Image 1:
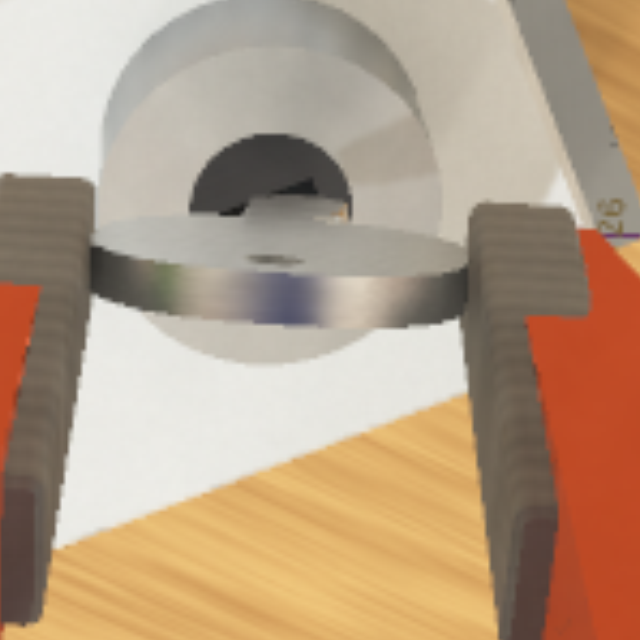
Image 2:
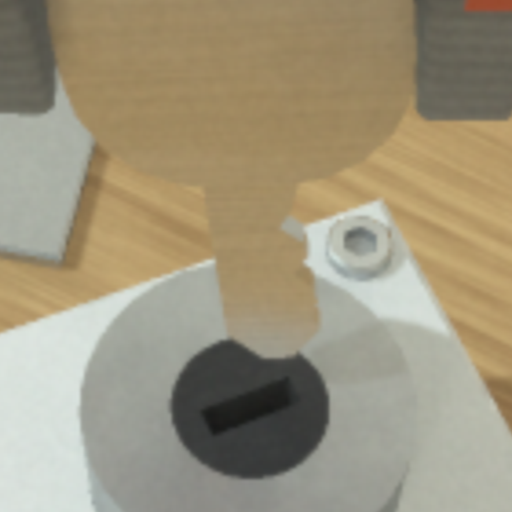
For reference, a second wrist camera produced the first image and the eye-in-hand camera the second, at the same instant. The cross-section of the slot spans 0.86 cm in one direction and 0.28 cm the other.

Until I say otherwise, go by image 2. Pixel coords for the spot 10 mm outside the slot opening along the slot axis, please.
(254,353)
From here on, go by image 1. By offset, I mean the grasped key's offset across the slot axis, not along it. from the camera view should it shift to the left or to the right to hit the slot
to the left
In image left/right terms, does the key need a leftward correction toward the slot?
Yes
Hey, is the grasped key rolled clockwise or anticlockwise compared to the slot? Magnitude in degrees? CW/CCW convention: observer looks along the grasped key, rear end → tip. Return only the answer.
Clockwise, 25°
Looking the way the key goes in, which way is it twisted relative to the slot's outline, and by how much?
Clockwise, 25°
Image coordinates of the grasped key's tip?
(302,209)
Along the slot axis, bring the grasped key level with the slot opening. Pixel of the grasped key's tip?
(297,180)
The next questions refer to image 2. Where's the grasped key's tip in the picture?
(278,348)
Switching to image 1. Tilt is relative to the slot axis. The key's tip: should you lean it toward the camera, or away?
toward
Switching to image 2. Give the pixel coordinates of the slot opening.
(250,406)
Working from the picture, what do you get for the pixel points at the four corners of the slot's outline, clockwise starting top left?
(199,410), (288,376), (301,402), (212,436)
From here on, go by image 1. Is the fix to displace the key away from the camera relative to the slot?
Yes
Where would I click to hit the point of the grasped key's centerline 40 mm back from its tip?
(272,286)
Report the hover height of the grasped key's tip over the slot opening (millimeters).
5.8 mm
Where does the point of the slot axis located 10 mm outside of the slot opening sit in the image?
(278,261)
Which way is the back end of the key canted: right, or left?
It's canted left.
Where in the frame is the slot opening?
(270,209)
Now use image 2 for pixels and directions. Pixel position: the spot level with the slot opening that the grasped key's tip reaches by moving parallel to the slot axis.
(275,379)
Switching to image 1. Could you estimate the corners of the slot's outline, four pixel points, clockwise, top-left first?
(218,213), (311,177), (323,204), (230,240)
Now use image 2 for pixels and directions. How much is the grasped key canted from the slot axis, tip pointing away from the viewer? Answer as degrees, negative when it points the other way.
-17
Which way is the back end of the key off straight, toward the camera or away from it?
Away from the camera, by 17°.
